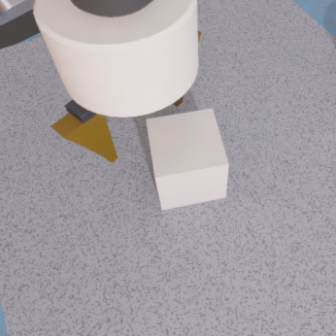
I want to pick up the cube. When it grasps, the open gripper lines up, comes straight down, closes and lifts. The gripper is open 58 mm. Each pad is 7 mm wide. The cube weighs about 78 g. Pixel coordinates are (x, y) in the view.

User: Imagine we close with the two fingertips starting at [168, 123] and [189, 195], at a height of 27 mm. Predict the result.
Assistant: It's held firmly, and lifts cleanly.
